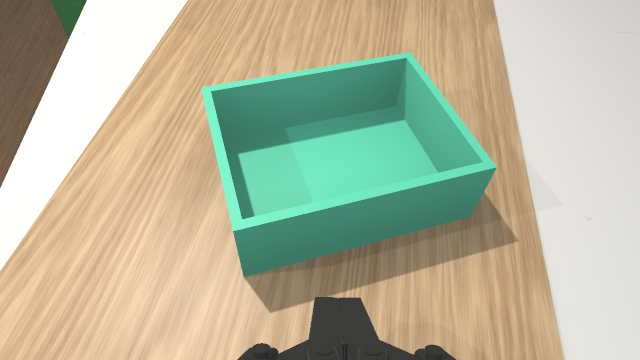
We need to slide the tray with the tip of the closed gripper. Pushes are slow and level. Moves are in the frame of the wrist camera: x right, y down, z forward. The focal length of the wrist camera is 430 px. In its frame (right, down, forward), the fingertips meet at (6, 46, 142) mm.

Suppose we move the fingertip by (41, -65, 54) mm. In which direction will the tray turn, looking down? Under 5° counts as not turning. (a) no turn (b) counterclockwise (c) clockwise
b

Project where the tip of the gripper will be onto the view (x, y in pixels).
(421, 139)

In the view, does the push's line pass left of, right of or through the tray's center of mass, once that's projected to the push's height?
Right of it

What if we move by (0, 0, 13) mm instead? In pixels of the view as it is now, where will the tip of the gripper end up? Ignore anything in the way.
(335, 309)

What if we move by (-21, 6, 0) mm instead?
(273, 338)

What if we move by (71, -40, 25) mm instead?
(518, 195)
